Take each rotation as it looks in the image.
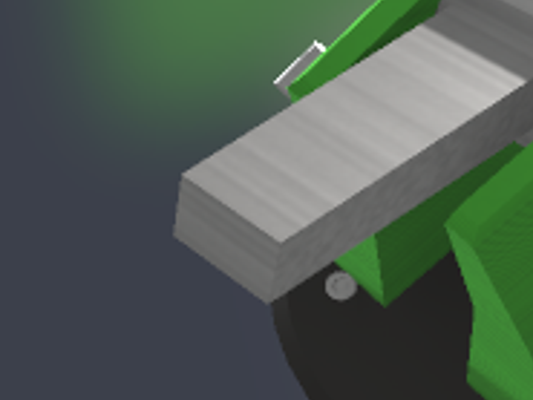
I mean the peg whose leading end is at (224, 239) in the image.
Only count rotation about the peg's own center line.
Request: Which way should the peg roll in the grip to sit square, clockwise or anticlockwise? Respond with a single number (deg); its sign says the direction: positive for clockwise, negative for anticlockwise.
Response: +12.7
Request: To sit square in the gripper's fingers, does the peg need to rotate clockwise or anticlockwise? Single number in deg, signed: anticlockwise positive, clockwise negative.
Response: -12.7
